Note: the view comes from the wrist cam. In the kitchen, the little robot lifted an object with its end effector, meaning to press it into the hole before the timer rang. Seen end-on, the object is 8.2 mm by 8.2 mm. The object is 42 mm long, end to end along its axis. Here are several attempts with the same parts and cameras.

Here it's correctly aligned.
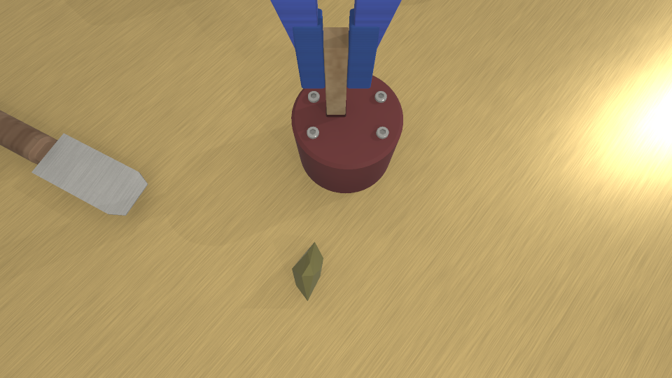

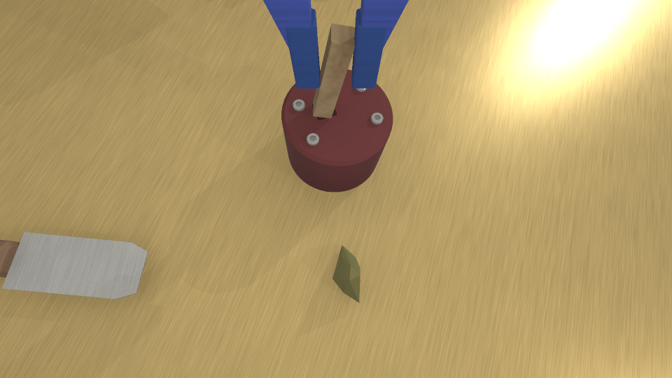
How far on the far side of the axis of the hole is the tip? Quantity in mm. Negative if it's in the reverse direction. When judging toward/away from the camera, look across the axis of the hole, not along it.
-0.9
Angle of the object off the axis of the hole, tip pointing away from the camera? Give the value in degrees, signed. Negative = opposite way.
-4
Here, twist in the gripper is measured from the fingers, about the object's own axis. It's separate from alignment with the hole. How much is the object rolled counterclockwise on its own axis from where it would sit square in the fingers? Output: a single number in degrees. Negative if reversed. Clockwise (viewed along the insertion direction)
1
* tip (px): (322, 109)
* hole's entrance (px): (324, 109)

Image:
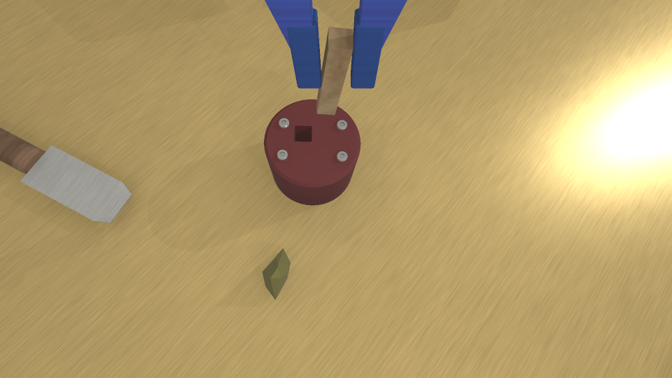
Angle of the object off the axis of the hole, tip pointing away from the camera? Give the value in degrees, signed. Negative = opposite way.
0
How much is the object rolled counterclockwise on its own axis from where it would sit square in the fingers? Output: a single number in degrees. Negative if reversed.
0
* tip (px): (326, 106)
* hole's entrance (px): (303, 133)

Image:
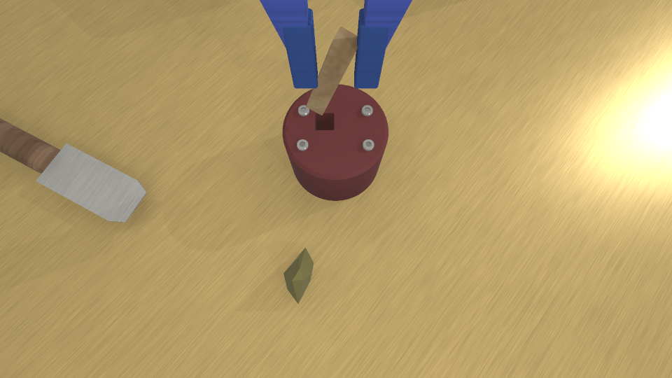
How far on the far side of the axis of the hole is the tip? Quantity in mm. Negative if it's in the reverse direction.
2.5
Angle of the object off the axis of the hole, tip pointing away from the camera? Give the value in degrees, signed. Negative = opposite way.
3
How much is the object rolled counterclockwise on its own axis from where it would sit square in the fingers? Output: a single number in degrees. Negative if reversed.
-23
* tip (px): (317, 104)
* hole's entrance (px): (324, 121)

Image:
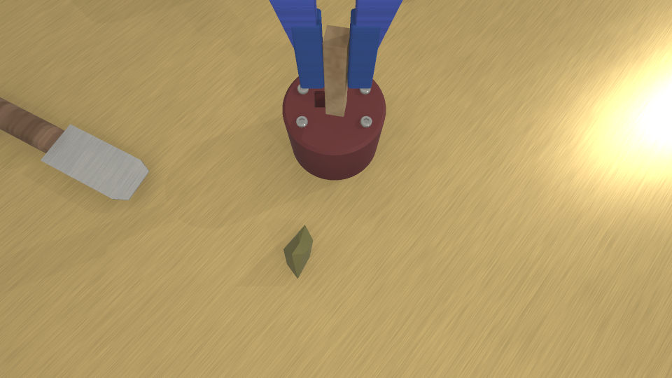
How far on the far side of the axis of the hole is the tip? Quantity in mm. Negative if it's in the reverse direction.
-11.1
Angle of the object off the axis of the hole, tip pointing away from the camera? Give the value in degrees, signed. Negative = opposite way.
-1
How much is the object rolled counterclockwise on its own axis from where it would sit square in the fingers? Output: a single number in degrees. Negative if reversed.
-10
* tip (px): (336, 107)
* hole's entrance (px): (323, 99)

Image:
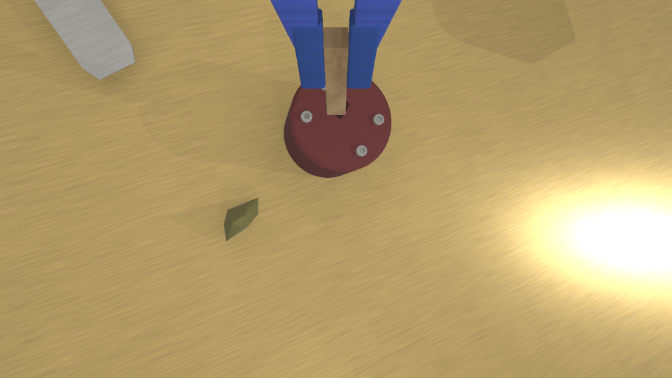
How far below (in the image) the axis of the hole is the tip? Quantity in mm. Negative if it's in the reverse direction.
2.9
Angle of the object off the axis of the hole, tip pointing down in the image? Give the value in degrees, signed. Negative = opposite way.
14
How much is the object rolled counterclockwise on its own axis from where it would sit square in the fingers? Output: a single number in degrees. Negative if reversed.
1
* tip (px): (335, 106)
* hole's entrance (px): (337, 106)

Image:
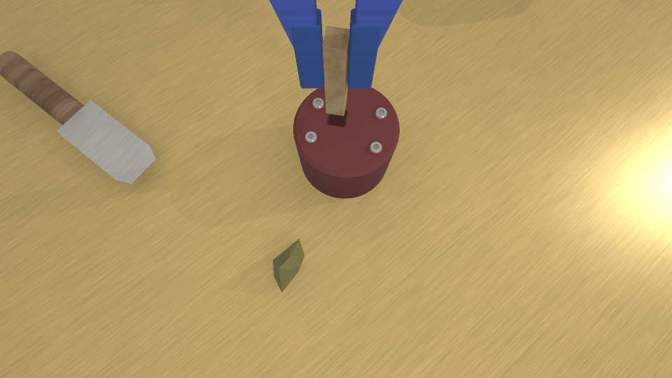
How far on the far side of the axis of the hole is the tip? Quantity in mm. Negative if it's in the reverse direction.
0.0
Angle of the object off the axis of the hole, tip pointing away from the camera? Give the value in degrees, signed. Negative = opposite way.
0
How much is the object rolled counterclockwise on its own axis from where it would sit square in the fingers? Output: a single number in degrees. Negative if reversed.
-10
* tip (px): (336, 106)
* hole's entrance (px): (337, 117)

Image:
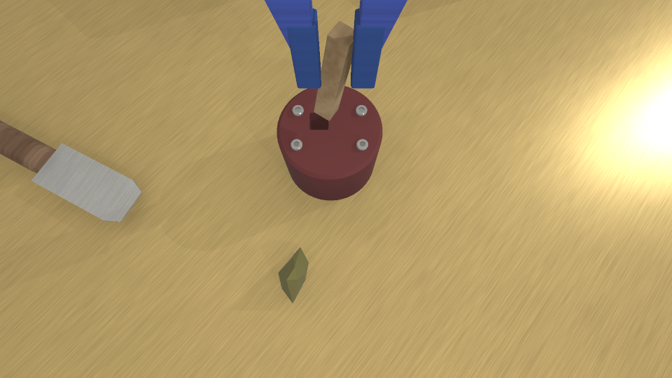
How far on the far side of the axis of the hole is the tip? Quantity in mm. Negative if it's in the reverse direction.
-0.9
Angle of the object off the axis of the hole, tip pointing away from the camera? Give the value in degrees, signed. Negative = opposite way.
-5
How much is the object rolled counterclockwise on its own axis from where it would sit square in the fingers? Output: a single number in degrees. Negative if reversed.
-30
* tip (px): (326, 110)
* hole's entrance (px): (318, 121)
